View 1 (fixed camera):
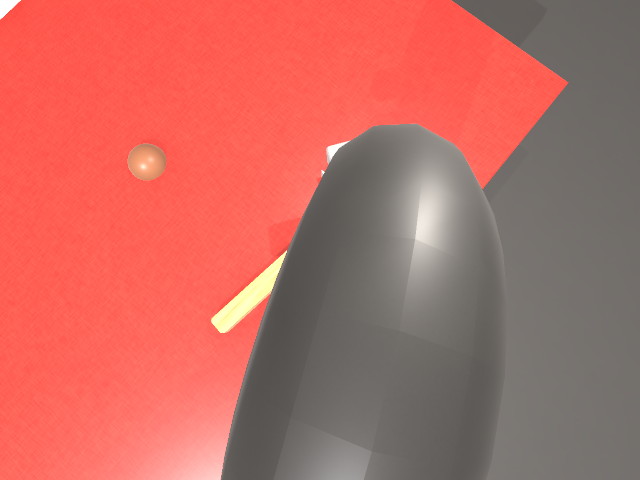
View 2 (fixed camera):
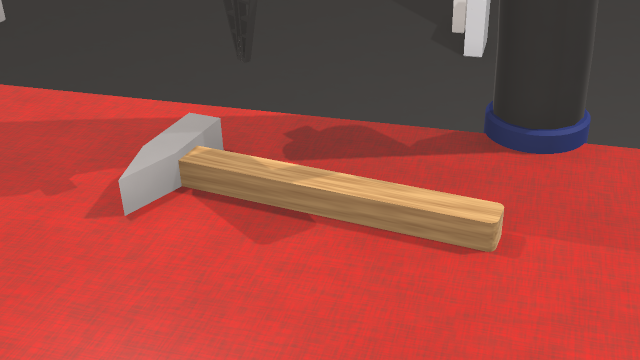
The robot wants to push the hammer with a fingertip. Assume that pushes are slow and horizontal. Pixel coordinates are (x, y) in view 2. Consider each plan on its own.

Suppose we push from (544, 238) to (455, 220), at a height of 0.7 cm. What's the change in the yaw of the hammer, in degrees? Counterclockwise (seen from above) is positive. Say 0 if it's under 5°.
0

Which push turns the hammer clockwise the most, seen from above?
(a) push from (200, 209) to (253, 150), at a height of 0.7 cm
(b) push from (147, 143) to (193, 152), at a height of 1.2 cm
(b)

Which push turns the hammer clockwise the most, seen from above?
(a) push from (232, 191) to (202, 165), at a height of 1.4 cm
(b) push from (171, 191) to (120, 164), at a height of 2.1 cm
(b)

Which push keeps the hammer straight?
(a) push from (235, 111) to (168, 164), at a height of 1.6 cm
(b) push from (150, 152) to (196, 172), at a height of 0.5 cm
(b)

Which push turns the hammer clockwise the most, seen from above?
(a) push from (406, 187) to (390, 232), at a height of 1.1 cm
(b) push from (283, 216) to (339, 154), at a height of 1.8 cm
(a)

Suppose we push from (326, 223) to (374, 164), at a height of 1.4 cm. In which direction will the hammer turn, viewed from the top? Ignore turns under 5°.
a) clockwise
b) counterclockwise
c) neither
b
